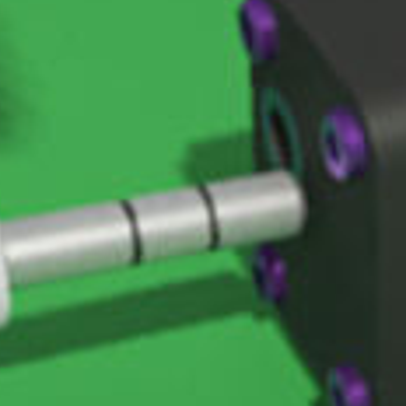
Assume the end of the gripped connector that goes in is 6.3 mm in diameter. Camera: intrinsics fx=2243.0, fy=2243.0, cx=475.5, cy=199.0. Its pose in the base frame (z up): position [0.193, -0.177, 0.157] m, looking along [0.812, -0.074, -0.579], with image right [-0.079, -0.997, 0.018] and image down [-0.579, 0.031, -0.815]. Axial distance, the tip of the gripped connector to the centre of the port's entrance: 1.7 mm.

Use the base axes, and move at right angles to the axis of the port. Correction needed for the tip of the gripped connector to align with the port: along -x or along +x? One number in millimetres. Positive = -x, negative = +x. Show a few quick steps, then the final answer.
Move down in the image ≈ -6.2 mm, along [-0.55, -0.21, -0.81]
Move farther from the camera ≈ 5.8 mm, along [0.75, 0.29, -0.59]
x: -6.2 × -0.55 + 5.8 × 0.75 = 7.8 mm
Final answer: -7.8
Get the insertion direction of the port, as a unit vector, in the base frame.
[0.36, -0.93, 0.00]
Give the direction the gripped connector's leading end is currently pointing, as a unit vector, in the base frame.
[0.35, -0.93, -0.07]
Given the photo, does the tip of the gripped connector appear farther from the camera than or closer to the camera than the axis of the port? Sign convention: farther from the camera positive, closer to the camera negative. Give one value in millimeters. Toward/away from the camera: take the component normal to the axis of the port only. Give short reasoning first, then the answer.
Leading end at [296, 201], port at [281, 139]
Gap along the axis ≈ 1.7 mm
Pushed straight in, it lands at [313, 197]
Its miss has a component of 17.2 px closer to the camera
Scale that way ≈ 2.98 px/mm
Offset = 17.2 / 2.98 = 5.8 mm
Final answer: -5.8
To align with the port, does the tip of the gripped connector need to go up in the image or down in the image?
Up
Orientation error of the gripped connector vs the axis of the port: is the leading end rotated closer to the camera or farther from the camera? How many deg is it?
2° farther
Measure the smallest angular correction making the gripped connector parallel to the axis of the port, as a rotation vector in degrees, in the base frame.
[-4, -1, 0]
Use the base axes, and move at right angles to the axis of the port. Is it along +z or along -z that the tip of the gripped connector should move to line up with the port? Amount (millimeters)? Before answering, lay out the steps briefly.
Move down in the image ≈ -6.2 mm, along [-0.55, -0.21, -0.81]
Move farther from the camera ≈ 5.8 mm, along [0.75, 0.29, -0.59]
z: -6.2 × -0.81 + 5.8 × -0.59 = 1.6 mm
Final answer: 1.6 mm +z
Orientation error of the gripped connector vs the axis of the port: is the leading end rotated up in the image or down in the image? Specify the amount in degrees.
3° down
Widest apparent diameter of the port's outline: 69 px
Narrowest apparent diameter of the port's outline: 20 px
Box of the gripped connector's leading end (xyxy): [288, 179, 305, 224]
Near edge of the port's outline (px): [290, 136]
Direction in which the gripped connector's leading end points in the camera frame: [0.90, -0.18, 0.40]
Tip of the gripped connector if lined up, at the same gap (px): [264, 143]
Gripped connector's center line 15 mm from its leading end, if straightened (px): [147, 239]
